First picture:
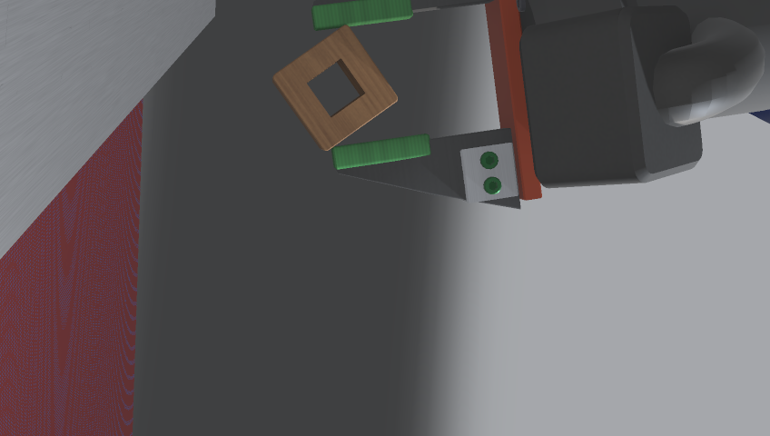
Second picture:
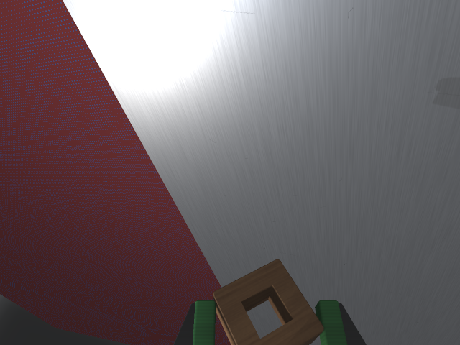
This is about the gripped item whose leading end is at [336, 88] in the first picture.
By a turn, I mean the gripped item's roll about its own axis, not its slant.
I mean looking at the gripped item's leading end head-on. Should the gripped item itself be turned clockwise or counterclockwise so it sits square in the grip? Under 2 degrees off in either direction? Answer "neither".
Clockwise

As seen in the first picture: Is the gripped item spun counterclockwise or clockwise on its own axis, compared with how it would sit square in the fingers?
Counterclockwise

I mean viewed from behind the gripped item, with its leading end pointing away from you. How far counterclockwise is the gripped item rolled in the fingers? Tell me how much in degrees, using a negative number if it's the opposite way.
-27

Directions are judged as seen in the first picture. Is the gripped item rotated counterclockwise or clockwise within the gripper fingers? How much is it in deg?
Counterclockwise, 27 degrees

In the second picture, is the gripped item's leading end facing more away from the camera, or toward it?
Toward
